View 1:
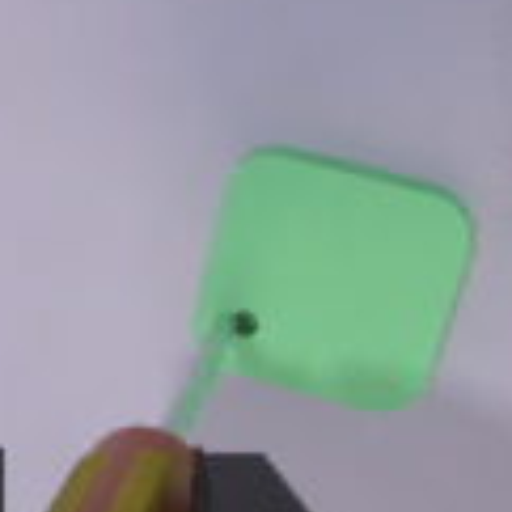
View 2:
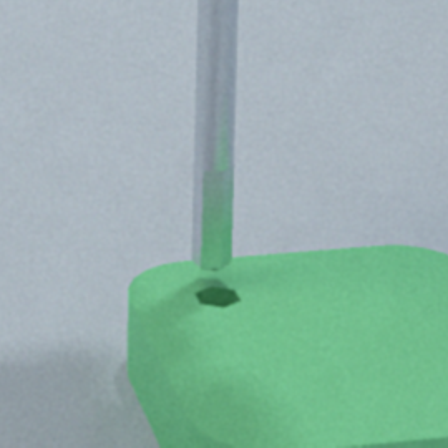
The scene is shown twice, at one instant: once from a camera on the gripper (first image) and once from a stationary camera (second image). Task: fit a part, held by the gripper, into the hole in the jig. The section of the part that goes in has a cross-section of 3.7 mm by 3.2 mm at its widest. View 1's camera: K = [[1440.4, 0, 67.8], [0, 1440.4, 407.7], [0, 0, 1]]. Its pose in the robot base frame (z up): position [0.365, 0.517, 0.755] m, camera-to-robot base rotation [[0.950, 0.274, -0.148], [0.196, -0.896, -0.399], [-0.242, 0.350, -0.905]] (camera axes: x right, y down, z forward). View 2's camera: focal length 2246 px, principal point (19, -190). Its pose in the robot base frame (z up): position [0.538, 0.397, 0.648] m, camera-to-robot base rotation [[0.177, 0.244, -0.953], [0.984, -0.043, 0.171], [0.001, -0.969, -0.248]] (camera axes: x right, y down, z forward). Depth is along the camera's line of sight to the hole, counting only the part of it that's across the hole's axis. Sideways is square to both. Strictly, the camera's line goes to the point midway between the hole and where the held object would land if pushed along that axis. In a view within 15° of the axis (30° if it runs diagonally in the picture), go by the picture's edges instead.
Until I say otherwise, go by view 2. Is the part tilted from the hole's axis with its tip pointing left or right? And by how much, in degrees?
0°

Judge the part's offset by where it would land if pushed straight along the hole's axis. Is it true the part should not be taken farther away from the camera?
Yes

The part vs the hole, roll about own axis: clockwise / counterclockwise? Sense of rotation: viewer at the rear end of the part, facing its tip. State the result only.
Counterclockwise

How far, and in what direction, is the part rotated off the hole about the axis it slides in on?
13 degrees counterclockwise
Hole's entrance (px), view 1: (244, 323)
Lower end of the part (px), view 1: (224, 322)
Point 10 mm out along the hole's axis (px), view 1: (235, 345)
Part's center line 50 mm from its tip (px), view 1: (161, 451)
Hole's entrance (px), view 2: (217, 297)
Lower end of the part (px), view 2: (211, 263)
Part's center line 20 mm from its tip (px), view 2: (216, 60)
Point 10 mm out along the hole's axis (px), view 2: (220, 196)
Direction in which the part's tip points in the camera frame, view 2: [0.00, 0.97, 0.25]
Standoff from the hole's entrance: 2 mm
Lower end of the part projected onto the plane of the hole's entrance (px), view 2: (211, 283)
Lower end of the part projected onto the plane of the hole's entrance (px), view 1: (227, 318)
